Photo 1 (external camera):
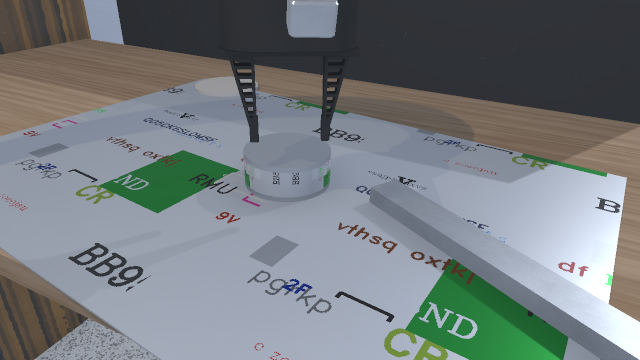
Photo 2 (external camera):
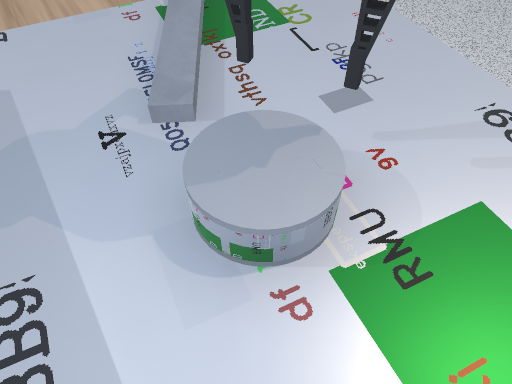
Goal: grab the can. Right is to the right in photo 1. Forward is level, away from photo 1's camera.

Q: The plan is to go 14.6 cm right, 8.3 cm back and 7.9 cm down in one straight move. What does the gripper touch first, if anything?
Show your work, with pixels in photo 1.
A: Path of the gripper's tip: [290, 140] to [471, 278]
Height above the table: 6.2 cm to -1.6 cm
After 11.2 cm, a finger hits the solid steel bar at [429, 221].
Answer: The solid steel bar
